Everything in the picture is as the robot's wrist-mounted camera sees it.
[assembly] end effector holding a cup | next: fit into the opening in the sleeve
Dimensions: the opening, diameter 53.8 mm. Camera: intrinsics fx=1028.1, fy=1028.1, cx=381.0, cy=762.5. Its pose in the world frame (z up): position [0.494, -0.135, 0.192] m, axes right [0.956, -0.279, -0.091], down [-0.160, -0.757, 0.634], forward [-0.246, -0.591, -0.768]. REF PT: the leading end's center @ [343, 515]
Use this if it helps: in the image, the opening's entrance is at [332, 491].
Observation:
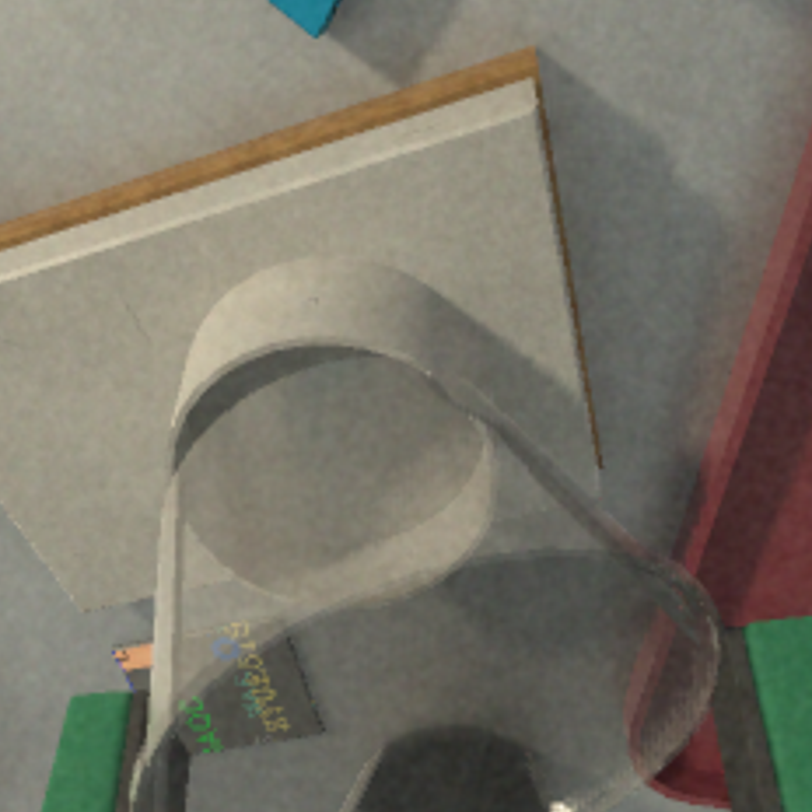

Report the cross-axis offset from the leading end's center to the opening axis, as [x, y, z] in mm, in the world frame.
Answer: [-8.2, -14.3, -3.6]
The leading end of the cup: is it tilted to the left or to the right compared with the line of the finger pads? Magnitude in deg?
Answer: left, 16°
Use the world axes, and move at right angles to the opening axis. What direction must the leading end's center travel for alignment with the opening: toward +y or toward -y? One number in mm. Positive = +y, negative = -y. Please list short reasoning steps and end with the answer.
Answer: Move to the right ≈ -2.0 mm, along [0.93, -0.37, -0.09]
Move away from the viewer ≈ 16.7 mm, along [-0.38, -0.90, -0.23]
y: -2.0 × -0.37 + 16.7 × -0.9 = -14.3 mm
Answer: -14.3
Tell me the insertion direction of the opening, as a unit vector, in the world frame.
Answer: [0.00, 0.24, -0.97]
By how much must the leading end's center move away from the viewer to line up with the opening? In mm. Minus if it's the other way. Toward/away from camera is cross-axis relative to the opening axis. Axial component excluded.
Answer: +16.7
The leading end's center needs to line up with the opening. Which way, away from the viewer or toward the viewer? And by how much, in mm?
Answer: away, 16.7 mm
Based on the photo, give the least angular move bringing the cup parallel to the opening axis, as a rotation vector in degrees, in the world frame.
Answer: [-10, -15, -4]
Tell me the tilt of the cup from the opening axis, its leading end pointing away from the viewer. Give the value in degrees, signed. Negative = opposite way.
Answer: -4
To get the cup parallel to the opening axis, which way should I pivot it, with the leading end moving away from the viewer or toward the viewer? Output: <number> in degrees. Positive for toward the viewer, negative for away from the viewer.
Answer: -4
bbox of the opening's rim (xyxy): [173, 345, 490, 604]
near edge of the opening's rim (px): [341, 345]
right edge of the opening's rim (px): [488, 504]
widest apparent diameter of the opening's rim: 319 px
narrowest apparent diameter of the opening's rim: 258 px
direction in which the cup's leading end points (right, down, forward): [-0.28, -0.82, 0.50]
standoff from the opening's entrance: 26.4 mm
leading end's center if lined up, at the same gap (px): [323, 600]
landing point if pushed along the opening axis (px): [350, 406]
